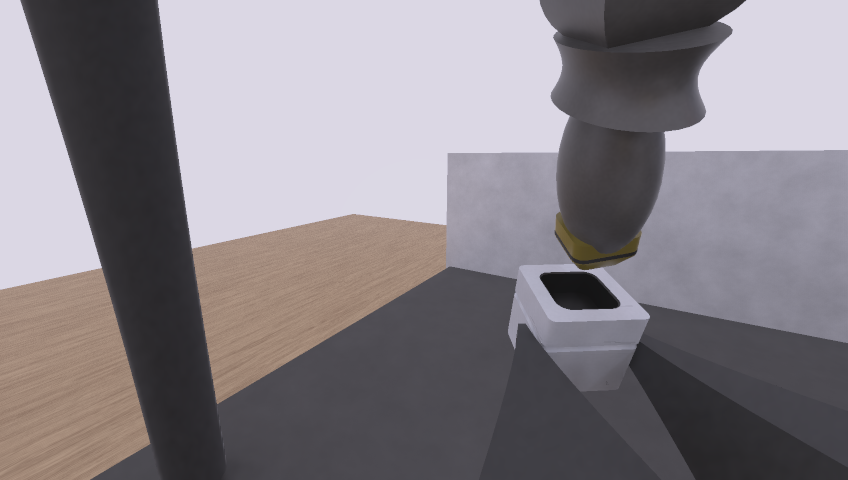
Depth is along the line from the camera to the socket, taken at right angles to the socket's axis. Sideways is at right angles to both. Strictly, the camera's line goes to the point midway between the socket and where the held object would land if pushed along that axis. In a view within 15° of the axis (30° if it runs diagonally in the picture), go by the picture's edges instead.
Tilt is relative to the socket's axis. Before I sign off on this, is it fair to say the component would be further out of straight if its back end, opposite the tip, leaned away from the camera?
No
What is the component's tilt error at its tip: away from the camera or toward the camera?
The tip is off by 13.9° away from the camera.
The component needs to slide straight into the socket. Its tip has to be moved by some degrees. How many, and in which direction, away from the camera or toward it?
13.9 degrees, toward the camera.
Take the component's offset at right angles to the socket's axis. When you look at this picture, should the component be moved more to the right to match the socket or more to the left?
left
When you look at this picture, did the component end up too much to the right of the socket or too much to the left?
right
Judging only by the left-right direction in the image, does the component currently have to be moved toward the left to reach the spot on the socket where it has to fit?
Yes
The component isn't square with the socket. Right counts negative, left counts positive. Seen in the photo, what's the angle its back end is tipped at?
5.1°
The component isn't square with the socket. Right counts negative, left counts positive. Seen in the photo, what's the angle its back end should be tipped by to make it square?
-5.1°
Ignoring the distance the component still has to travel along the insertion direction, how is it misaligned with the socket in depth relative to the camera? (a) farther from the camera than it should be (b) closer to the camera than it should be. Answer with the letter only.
a
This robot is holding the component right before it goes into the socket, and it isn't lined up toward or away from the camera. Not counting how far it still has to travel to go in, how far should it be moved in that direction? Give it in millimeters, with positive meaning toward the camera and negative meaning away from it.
+2 mm
